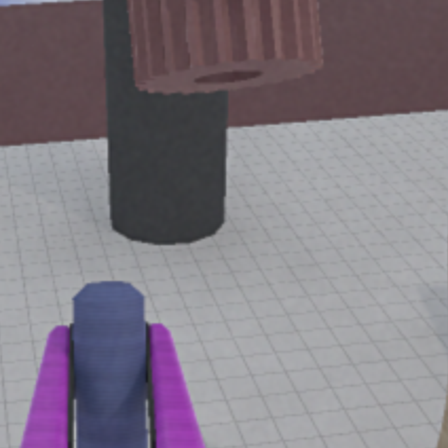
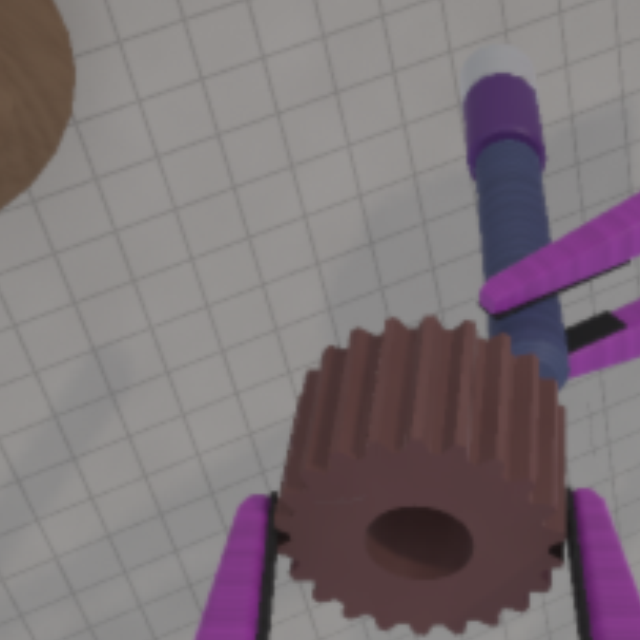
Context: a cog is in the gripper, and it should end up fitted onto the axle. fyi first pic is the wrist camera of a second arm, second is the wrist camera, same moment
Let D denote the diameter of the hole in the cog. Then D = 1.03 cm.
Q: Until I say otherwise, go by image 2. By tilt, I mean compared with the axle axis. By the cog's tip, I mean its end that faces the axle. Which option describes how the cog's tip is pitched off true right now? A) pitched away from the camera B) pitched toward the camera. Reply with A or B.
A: B
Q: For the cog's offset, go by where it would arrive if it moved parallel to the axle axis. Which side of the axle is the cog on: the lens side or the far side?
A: the lens side
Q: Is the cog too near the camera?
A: Yes
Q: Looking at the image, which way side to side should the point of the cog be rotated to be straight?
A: Left
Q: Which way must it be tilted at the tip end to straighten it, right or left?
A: left
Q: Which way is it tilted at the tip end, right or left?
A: right
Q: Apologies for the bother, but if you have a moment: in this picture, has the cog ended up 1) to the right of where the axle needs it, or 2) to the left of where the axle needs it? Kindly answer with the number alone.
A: 2
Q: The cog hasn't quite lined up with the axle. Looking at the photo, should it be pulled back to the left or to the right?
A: It should be pulled back to the right.
